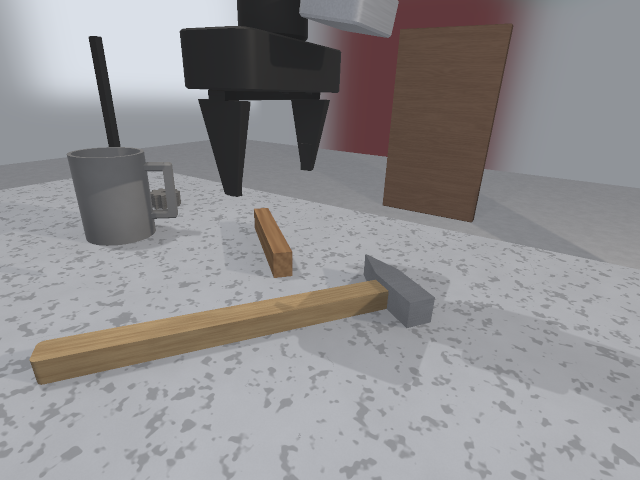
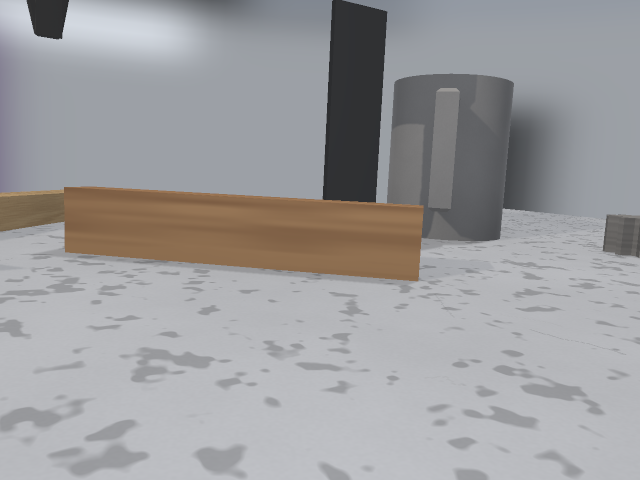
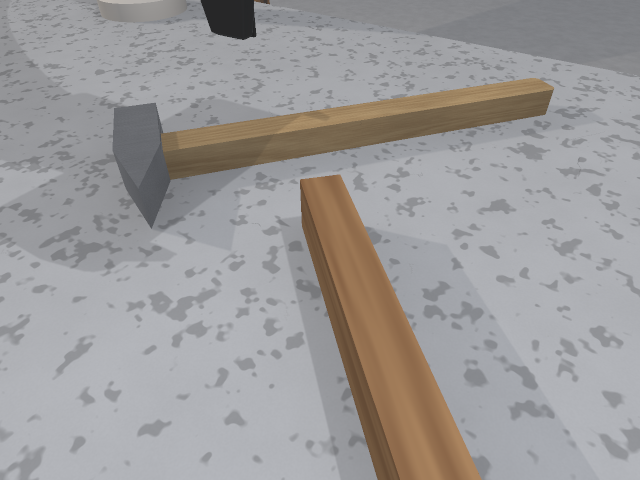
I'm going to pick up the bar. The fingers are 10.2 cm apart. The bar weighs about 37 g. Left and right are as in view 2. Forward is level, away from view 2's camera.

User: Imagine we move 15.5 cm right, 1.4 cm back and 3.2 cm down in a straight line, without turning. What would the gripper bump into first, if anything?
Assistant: Nothing
